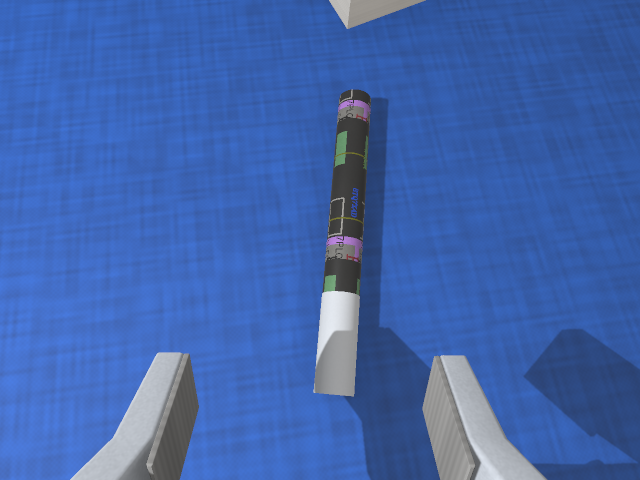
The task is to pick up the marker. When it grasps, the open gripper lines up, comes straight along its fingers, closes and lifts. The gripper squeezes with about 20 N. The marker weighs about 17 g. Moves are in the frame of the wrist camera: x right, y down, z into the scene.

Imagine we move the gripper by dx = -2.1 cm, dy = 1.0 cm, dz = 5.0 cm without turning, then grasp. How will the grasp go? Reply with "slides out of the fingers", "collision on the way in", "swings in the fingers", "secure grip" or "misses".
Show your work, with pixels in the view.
Open fingertips: (178, 364) and (343, 365)
Their height above the table: 1.2 cm
Way in: a finger hits the marker at (345, 394).
Answer: collision on the way in

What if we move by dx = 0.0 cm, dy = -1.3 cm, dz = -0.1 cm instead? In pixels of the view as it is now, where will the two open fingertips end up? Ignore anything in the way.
(193, 334) and (428, 337)

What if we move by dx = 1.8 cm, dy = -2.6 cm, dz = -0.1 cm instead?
(258, 286) and (491, 289)

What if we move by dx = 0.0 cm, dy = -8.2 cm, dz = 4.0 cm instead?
(226, 123) and (400, 127)

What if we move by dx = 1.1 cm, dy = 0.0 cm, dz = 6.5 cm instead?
(265, 331) and (416, 333)
